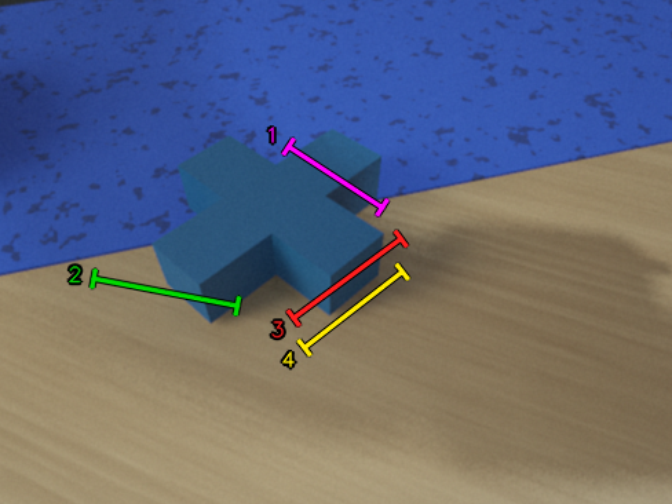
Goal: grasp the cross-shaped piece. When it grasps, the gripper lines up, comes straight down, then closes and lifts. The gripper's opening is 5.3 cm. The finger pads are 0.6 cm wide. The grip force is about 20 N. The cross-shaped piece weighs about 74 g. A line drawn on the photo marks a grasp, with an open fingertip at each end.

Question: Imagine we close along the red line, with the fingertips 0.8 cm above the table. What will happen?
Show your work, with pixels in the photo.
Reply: Open fingertips: (293, 318) and (400, 238)
Way in: clear.
The fingers overlap it by 1.3 cm from their tips.
Width at the pads: 2.6 cm
Once gripped, the pads press on it head-on.
Weight: about 74 g
Center of mass: (275, 219), 3.9 cm horizontally from the middle of where it's gripped
The pads can hold that.
Answer: It's held firmly, and lifts cleanly.
